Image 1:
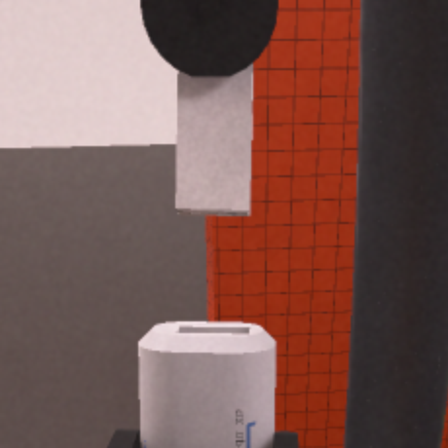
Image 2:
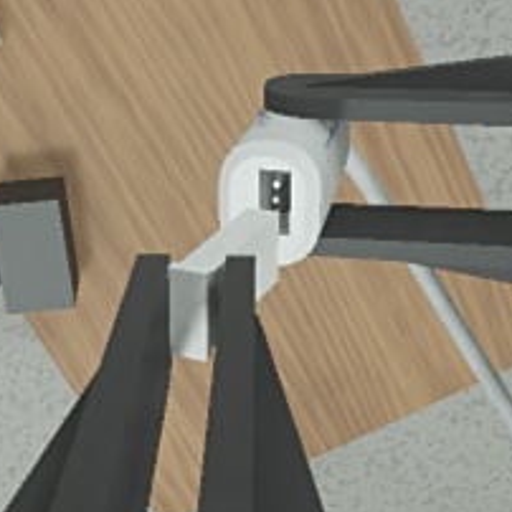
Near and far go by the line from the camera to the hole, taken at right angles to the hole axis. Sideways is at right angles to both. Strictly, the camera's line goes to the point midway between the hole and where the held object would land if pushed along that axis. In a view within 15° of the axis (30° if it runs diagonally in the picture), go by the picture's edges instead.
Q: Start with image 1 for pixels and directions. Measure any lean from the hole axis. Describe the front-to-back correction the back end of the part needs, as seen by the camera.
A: Leaning toward the camera
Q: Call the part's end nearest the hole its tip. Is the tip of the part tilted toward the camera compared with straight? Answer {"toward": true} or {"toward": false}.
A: {"toward": true}
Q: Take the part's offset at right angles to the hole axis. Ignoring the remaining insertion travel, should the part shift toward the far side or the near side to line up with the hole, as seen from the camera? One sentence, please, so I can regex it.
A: It should shift toward the far side.
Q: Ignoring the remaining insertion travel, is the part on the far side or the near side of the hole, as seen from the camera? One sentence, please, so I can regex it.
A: It is on the near side.
